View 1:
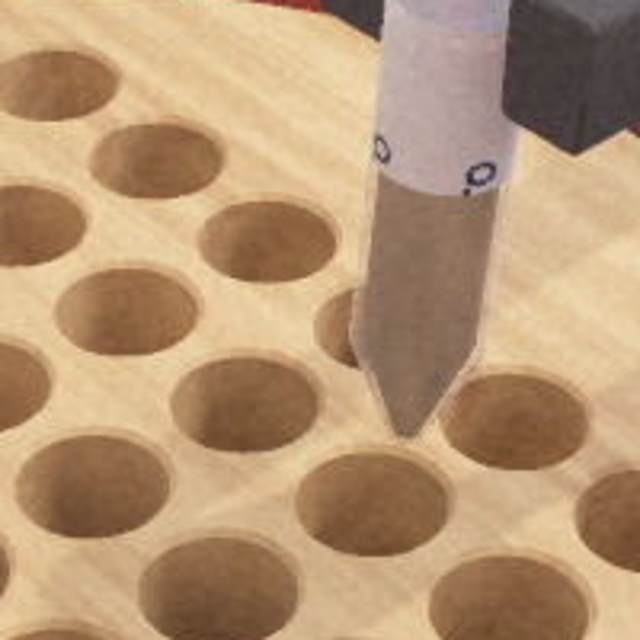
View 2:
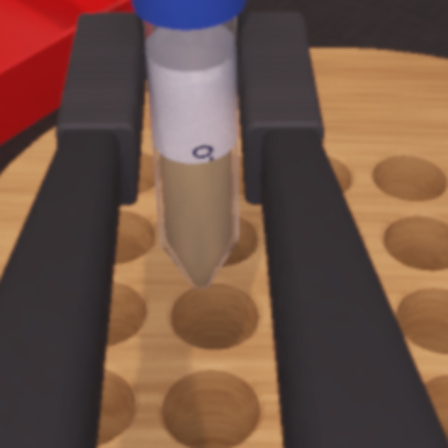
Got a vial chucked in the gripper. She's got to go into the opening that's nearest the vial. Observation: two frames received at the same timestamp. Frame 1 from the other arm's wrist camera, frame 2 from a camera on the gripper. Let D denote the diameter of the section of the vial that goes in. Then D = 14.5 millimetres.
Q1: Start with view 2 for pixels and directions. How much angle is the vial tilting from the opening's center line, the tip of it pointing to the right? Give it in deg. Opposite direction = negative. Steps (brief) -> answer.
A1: Tip at [201, 283]
50 mm back along its center line: [191, 69]
If it were straight, that would be at [200, 59]
The difference has a component of 7.9 px to the left
At about 6.19 px/mm, that's 7.9 / 6.19 = 1.3 mm
Its rear end leans asin(1.3 / 50) = 1° that way, so its tip points to the right
=> 1

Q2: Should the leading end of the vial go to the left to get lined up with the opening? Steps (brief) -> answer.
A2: Tip at [201, 283], opening at [214, 312]
Gap along the axis ≈ 10.0 mm
Pushed straight in, it lands at [201, 320]
Its miss has a component of 13.6 px to the left
Scale that way ≈ 5.1 px/mm
Offset = 13.6 / 5.1 = 2.7 mm
=> no

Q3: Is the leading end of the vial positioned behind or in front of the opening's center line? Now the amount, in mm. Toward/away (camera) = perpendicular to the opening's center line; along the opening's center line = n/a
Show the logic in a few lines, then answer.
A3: View 2: tip at [201, 283], opening at [214, 312]
View 1: tip at [405, 434], opening at [371, 498]
Let g be the gap along the axis, d the offset away from view 2's camera, and s the offset to the right in view 2
s ≈ -2.7 mm
In view 2 it looks 5.4 mm out along the axis: 0.69 g + 0.72 d + 0.01 s = 5.4
In view 1 it looks 7.1 mm out along the axis: 0.74 g - 0.48 d + 0.47 s = 7.1
Solving: g = 10.0 mm, d = -2.0 mm
=> 2.0 mm in front

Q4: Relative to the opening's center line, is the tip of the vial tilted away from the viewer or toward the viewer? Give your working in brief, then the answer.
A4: If it were straight, the vial would be seen about 45° from end-on
It's seen about 42° from end-on
Its rear end leans 45 - 42 = 3° toward the viewer, so its tip points away from the viewer
=> away
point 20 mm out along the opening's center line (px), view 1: [378, 359]
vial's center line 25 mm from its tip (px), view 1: [430, 247]
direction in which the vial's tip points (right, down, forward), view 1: [-0.10, 0.70, 0.70]
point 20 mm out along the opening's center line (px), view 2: [215, 235]
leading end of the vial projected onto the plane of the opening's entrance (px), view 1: [401, 502]

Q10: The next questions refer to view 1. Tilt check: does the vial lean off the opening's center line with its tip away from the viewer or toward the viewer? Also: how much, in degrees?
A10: 1° toward
